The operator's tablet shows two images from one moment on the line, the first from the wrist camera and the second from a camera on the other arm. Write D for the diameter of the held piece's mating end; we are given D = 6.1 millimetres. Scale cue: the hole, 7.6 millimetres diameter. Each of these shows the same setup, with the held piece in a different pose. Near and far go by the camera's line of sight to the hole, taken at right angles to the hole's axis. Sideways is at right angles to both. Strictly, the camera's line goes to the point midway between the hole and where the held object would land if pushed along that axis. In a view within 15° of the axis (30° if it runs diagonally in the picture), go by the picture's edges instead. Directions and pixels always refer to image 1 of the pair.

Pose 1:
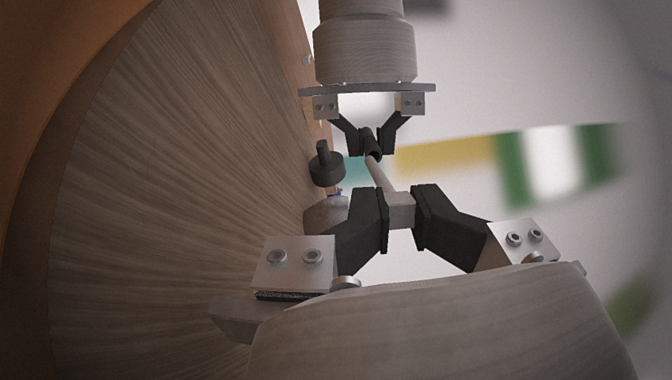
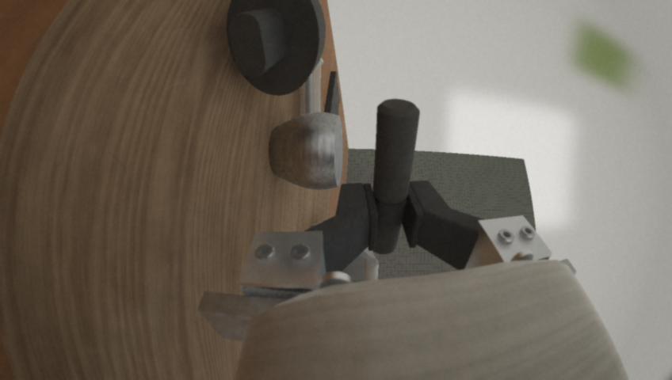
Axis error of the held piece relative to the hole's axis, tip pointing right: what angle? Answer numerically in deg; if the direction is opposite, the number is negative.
-4
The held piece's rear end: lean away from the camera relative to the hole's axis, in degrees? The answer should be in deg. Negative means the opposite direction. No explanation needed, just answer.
-6
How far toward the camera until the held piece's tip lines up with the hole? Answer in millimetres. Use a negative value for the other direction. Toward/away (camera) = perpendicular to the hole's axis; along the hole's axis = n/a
-2.7
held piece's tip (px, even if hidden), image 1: (369, 160)
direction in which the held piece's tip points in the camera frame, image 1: [-0.02, -0.37, 0.93]
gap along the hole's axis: 10.3 mm

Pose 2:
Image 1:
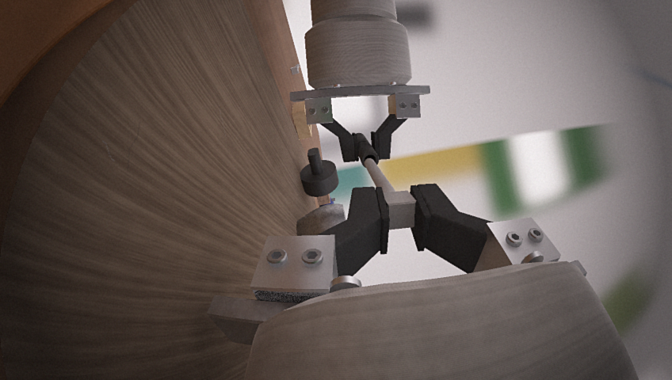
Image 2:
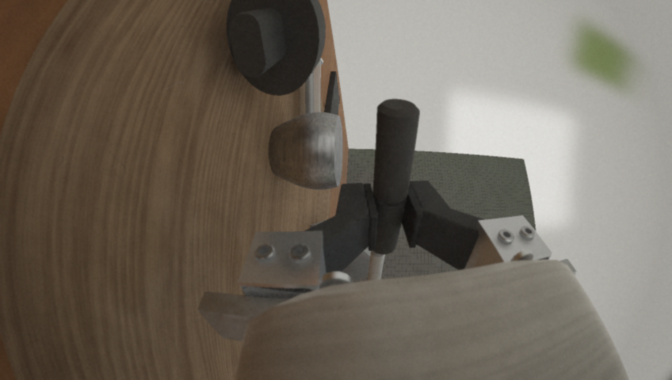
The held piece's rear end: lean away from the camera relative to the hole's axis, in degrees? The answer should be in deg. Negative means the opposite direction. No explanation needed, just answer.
-5
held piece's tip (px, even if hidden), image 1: (369, 162)
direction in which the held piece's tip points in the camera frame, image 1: [-0.02, -0.34, 0.94]
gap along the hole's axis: 4.5 mm

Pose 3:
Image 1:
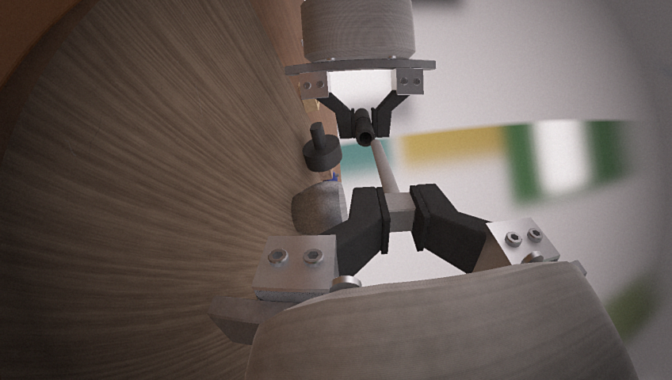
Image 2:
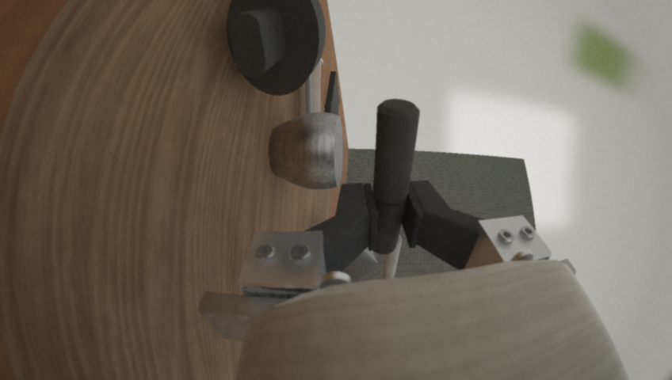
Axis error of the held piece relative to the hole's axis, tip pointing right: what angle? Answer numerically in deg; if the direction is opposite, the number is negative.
-2
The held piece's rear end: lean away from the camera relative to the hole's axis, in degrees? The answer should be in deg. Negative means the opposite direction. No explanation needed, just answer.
-1
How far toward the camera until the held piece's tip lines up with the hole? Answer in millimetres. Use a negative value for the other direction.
4.3
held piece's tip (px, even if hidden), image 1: (375, 143)
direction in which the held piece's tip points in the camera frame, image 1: [0.03, -0.52, 0.86]
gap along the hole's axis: 0.9 mm

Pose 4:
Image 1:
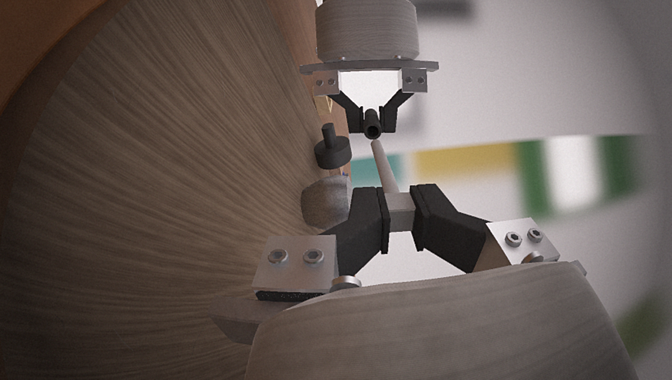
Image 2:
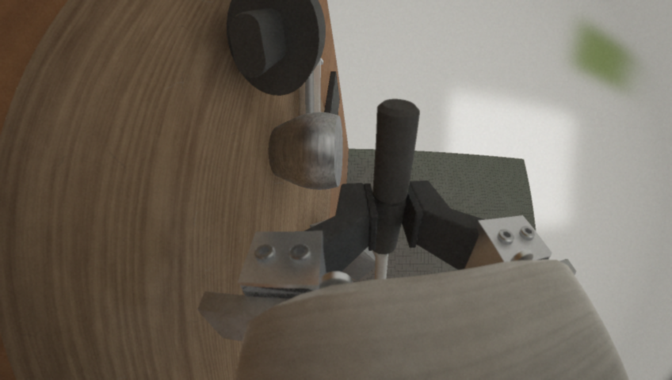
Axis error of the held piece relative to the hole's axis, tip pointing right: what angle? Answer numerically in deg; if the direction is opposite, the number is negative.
-4
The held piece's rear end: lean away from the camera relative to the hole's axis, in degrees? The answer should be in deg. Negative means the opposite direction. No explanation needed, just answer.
3
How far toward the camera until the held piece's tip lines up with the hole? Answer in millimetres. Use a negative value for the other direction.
4.6
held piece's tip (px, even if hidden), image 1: (375, 143)
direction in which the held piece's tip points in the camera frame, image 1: [0.03, -0.52, 0.86]
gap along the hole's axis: 11.7 mm

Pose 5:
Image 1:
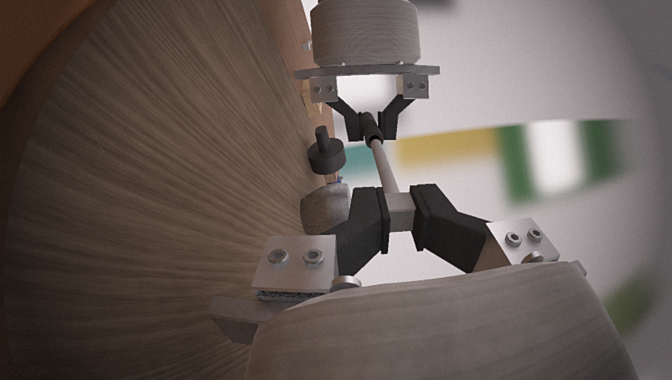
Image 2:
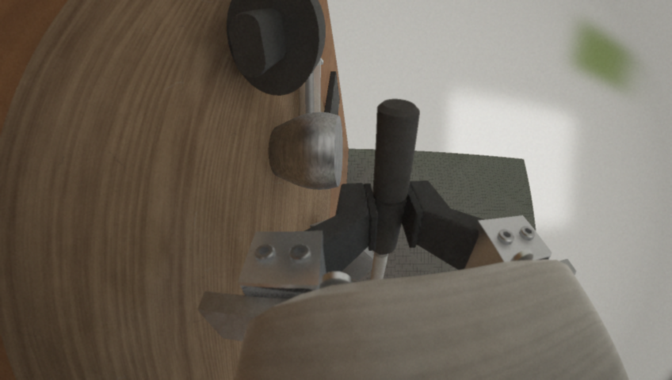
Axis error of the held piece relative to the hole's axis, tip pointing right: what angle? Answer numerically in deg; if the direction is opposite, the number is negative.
0
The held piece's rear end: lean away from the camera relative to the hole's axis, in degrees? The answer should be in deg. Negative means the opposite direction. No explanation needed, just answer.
0
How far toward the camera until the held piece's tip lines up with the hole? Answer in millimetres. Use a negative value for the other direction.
0.0
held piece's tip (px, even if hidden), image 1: (375, 143)
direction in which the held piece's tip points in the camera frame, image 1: [0.03, -0.52, 0.86]
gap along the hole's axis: 5.1 mm

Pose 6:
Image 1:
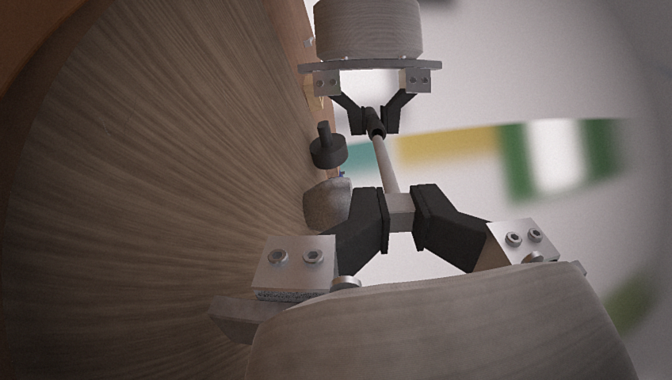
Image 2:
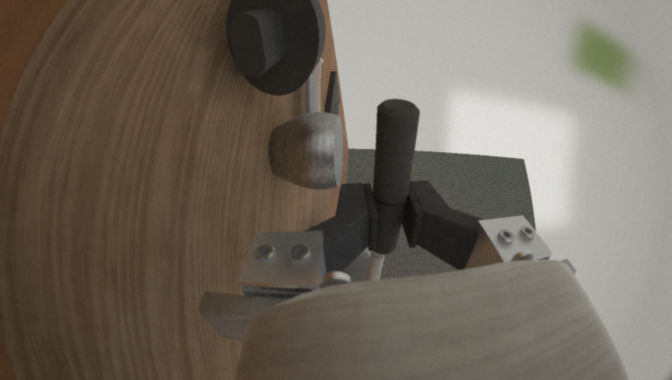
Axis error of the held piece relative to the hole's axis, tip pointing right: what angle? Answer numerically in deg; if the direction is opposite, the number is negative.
1
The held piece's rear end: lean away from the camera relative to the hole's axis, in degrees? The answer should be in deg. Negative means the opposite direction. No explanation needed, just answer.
2
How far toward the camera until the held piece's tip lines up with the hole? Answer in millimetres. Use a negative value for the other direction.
0.4
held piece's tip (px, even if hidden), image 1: (377, 139)
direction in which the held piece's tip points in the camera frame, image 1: [0.04, -0.55, 0.83]
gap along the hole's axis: 7.1 mm
